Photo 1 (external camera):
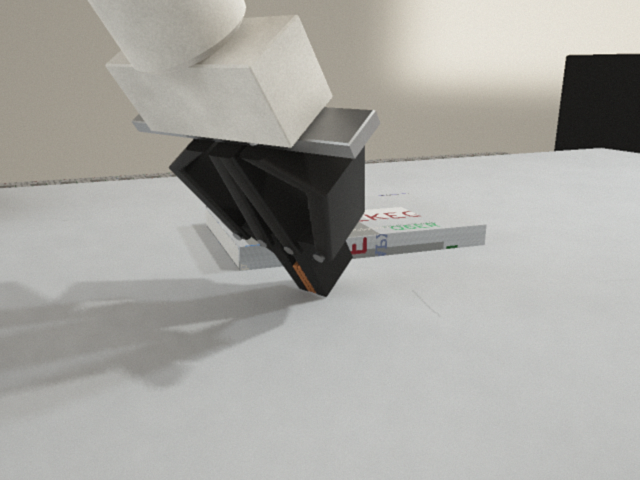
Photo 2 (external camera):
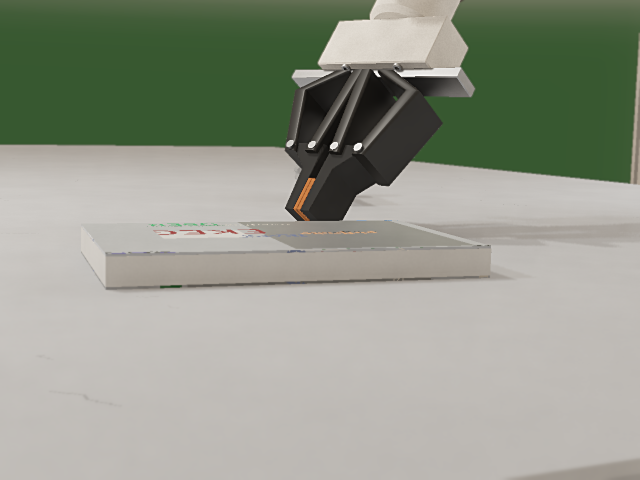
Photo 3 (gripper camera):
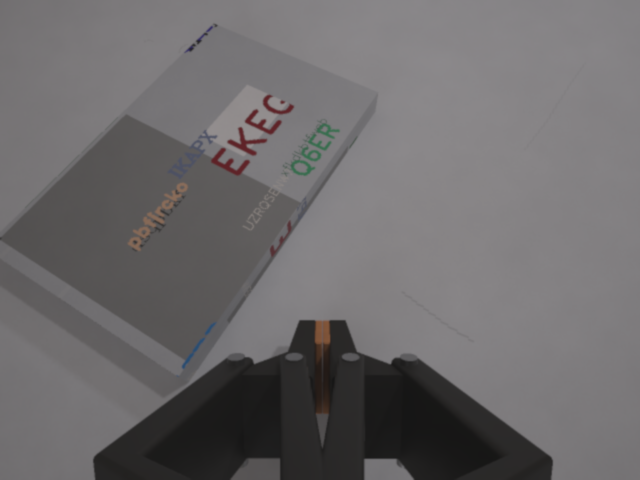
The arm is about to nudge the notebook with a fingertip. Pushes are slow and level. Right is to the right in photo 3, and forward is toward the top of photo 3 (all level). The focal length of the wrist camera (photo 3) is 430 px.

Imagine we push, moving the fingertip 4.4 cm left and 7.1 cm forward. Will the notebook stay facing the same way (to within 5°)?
Yes

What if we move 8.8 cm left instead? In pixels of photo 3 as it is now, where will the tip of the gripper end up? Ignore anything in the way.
(68, 352)
